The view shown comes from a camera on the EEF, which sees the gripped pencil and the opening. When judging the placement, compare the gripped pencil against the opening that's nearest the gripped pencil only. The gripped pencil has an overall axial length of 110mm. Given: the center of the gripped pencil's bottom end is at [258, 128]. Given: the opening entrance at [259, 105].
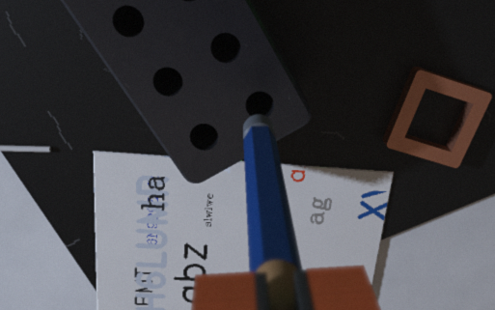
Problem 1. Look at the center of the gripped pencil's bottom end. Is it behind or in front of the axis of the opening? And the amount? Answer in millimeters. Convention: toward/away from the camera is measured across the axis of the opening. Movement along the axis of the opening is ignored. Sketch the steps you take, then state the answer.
Leading end at [258, 128], opening at [259, 105]
Gap along the axis ≈ 32.4 mm
Pushed straight in, it lands at [255, 101]
Its miss has a component of 4.2 px toward the viewer
Scale that way ≈ 2.61 px/mm
Offset = 4.2 / 2.61 = 1.6 mm
So: 1.6 mm in front
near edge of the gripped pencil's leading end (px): [256, 116]
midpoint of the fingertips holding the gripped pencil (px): [281, 306]
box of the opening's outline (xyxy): [245, 91, 274, 119]
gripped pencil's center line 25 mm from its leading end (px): [261, 155]
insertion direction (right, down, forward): [-0.08, -0.40, 0.91]
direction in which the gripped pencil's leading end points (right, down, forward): [-0.08, -0.40, 0.91]
